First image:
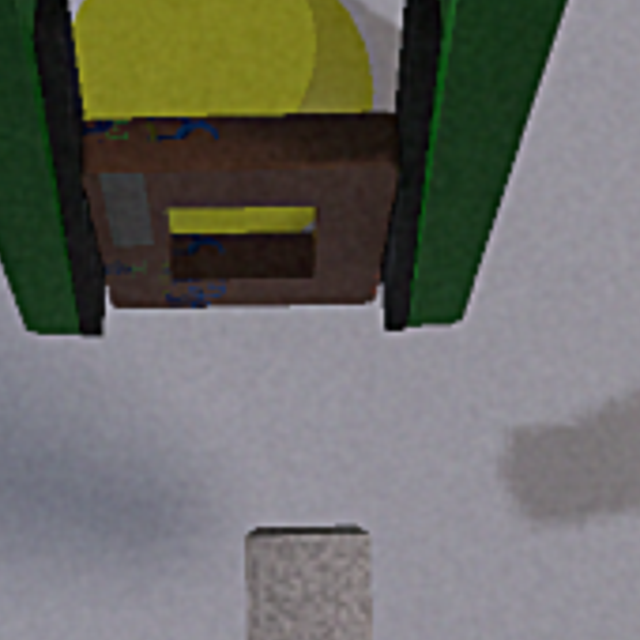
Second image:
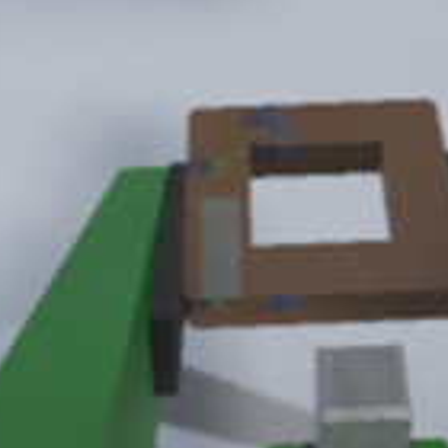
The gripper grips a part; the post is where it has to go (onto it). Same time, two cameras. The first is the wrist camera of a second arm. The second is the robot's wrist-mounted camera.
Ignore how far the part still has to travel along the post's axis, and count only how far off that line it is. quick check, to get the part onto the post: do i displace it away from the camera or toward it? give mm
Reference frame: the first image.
away from the camera, 0.8 mm

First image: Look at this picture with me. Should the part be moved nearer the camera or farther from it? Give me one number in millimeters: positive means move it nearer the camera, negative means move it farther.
-0.8 mm

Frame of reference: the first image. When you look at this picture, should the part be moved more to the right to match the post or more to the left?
right

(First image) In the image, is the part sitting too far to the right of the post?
No
